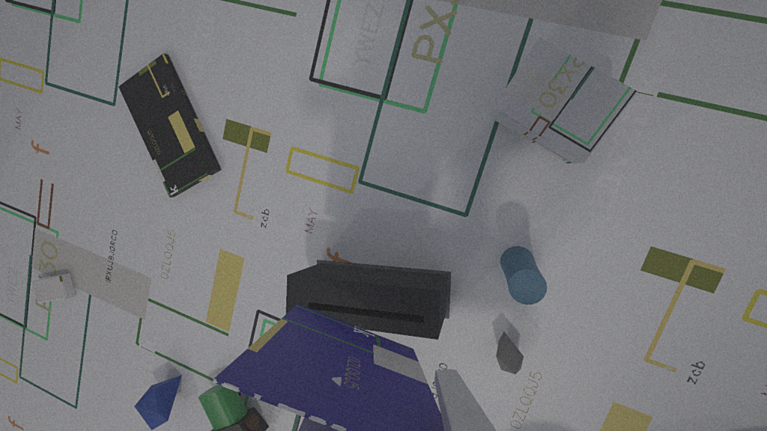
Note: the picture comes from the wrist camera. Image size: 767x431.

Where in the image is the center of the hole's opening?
(363, 312)
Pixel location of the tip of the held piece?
(355, 327)
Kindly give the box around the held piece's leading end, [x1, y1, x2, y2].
[299, 305, 410, 349]
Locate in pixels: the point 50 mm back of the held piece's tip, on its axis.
(349, 366)
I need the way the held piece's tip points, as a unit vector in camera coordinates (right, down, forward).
[-0.04, 0.07, 1.00]
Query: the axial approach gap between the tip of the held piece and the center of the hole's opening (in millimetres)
11.5 mm
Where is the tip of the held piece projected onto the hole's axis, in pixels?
(355, 319)
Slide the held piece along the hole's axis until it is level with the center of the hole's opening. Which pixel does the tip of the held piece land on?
(363, 319)
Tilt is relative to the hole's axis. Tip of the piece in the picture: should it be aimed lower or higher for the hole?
higher
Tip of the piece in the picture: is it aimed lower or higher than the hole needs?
lower
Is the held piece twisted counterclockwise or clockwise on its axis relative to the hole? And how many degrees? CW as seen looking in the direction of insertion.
Clockwise, 18 deg
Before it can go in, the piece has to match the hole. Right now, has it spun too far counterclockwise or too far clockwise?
clockwise
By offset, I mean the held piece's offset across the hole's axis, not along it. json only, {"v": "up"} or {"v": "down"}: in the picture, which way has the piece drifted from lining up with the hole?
{"v": "down"}
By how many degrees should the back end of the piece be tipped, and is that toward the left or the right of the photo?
17°, toward the left.
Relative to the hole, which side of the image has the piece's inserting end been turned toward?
Left
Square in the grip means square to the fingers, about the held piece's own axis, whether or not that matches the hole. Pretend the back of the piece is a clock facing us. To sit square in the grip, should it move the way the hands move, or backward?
It should move backward, 24°.
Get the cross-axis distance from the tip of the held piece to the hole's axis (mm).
3.4 mm
